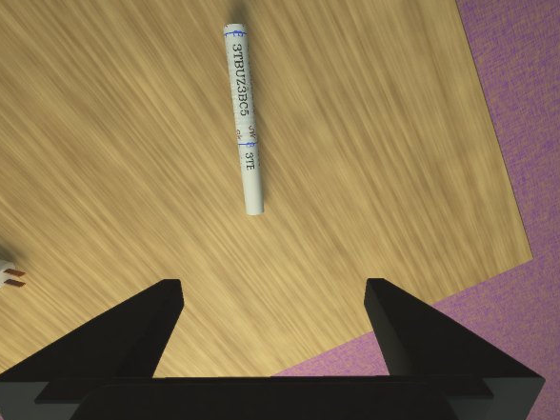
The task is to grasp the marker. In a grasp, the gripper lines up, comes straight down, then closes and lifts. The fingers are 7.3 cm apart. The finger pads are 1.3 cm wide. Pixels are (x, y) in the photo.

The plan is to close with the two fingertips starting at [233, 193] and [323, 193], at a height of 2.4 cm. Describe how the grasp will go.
The fingers miss it, and close on air.
